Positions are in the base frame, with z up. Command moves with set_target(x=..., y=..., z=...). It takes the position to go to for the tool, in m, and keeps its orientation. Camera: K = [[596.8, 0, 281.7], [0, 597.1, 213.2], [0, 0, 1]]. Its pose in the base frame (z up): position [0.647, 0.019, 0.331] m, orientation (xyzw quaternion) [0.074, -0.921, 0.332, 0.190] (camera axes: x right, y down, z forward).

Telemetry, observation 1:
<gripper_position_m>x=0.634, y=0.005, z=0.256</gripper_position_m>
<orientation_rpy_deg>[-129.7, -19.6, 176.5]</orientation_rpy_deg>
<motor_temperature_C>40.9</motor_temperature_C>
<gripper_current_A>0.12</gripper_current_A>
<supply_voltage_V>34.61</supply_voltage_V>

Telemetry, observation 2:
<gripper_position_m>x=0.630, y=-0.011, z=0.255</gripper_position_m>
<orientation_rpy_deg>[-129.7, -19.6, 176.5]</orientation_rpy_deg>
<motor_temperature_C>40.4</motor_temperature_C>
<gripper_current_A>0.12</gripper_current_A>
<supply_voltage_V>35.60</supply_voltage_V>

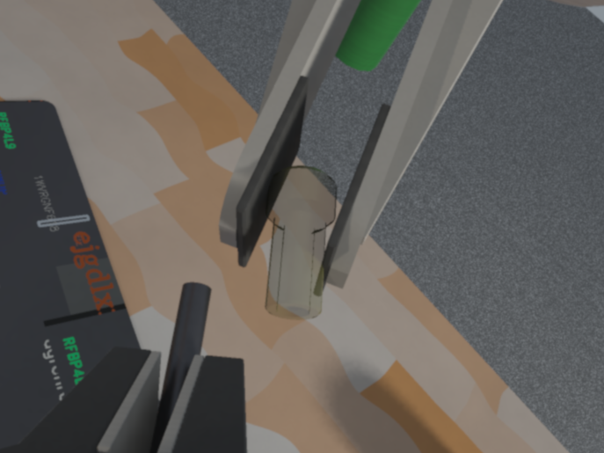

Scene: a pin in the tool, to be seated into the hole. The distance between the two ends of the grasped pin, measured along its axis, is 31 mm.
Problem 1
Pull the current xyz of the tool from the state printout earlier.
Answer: x=0.630, y=-0.011, z=0.255
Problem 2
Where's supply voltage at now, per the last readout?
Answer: 35.60 V
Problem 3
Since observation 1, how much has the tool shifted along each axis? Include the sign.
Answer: x=-0.004, y=-0.016, z=-0.001
